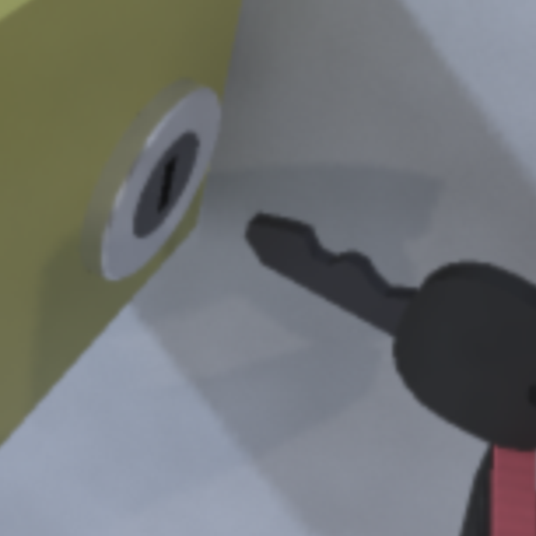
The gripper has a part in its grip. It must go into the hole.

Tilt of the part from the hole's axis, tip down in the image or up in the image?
Up
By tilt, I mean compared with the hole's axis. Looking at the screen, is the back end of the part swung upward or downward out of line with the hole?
downward
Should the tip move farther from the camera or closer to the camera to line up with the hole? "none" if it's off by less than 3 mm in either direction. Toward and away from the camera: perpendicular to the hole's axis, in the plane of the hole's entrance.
none
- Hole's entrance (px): (166, 184)
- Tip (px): (251, 224)
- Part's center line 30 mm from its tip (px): (478, 349)
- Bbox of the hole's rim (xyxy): [156, 153, 177, 215]
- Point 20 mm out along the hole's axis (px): (322, 255)
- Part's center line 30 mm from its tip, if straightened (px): (487, 332)
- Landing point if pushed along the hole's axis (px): (165, 185)
